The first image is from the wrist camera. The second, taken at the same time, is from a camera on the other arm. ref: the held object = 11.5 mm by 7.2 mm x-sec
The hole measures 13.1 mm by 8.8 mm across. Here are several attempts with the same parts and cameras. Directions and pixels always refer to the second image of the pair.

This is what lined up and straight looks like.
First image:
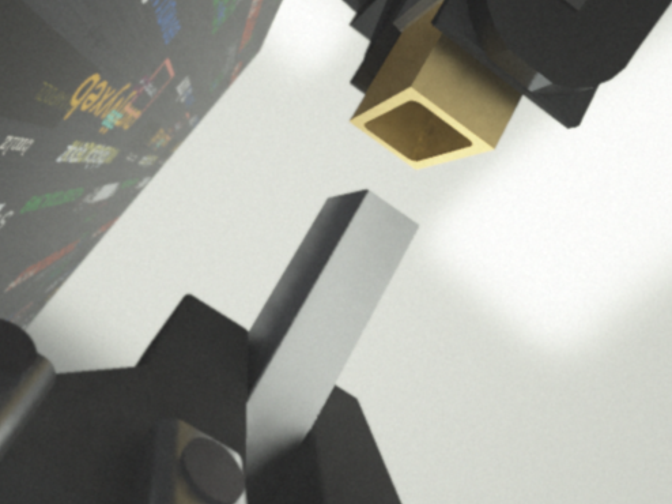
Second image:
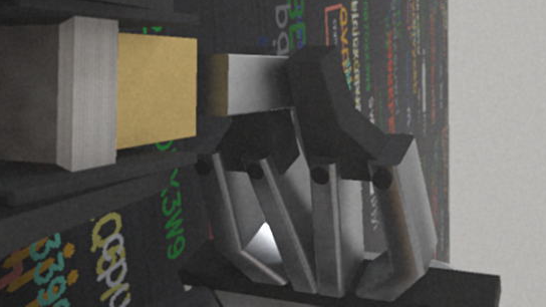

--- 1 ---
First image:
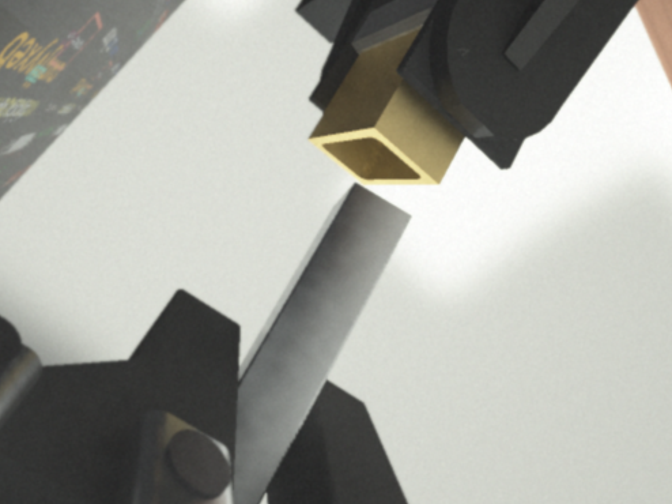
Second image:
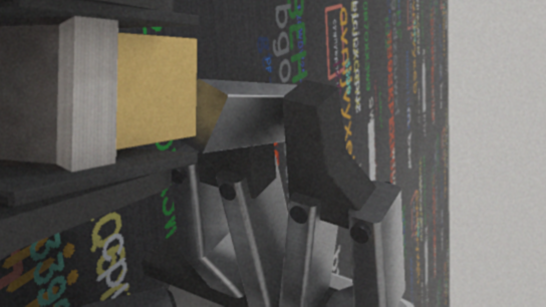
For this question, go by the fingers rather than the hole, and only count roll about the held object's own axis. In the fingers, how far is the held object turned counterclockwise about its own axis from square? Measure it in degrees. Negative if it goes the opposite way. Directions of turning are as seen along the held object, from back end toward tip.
13.3

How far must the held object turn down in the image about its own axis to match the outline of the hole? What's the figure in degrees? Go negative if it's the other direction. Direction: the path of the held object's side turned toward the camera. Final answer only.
-24.3
